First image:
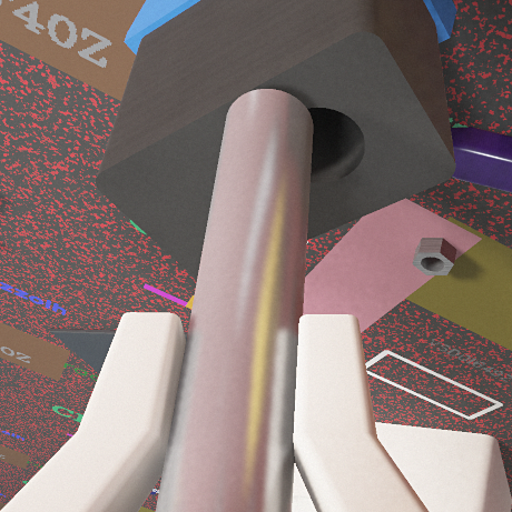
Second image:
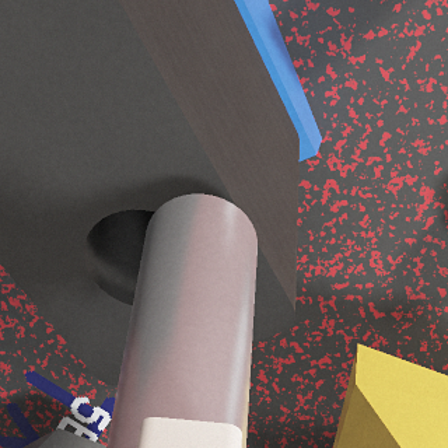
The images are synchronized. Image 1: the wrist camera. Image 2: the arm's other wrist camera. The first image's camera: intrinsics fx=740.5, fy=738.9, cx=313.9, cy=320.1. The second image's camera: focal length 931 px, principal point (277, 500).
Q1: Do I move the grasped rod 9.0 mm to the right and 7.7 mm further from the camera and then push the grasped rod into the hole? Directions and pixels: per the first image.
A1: Yes. It's already straight, so go ahead.
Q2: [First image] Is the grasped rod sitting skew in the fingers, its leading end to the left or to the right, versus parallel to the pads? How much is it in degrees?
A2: 0.3° right
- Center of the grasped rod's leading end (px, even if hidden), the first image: (270, 121)
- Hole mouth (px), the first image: (318, 147)
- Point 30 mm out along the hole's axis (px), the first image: (314, 264)
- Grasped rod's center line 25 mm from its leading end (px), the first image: (258, 220)
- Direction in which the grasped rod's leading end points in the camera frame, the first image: [0.03, -0.78, 0.63]
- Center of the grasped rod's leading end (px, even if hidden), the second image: (202, 236)
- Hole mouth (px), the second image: (143, 261)
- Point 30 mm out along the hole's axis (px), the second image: (115, 408)
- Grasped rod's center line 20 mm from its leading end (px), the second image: (191, 333)
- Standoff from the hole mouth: 4.1 mm
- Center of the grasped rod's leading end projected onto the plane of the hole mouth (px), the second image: (205, 219)
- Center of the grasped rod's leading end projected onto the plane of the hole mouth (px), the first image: (271, 107)
